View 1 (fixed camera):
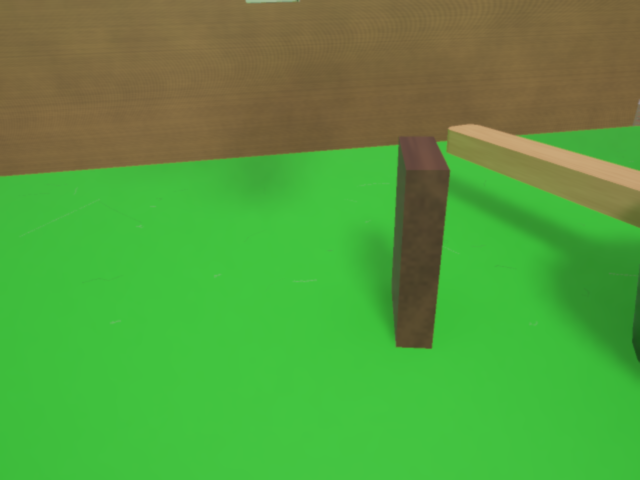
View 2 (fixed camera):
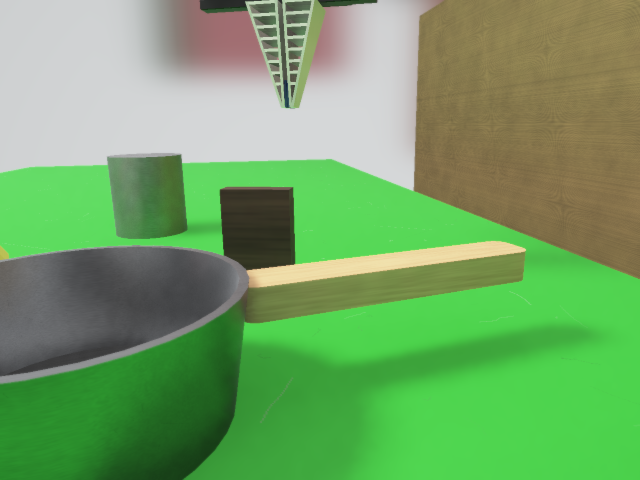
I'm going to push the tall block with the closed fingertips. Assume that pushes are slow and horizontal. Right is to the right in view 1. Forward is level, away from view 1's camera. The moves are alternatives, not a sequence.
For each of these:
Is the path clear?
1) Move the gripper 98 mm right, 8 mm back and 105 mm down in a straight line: No
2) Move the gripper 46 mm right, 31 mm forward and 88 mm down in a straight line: Yes
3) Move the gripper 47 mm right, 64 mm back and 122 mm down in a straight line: No
